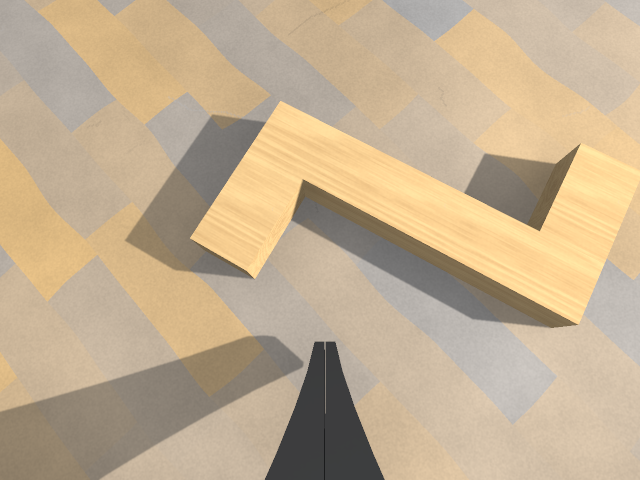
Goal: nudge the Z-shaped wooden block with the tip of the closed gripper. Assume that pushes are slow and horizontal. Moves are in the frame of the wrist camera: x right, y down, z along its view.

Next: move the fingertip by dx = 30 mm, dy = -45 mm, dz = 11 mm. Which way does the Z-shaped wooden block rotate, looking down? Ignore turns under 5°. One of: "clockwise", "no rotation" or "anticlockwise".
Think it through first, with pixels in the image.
The push goes from [325, 353] to [424, 194].
In the image, it goes mostly up.
The center of mass is at [413, 212].
The push's line passes through the center of mass.
Pushing up, through the center of mass, slides it with almost no turn.
Answer: no rotation

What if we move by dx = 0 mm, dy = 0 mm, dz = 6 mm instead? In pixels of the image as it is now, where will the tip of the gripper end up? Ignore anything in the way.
[324, 348]

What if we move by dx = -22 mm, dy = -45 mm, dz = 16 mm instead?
[252, 196]

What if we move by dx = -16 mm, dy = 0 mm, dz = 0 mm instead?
[266, 353]
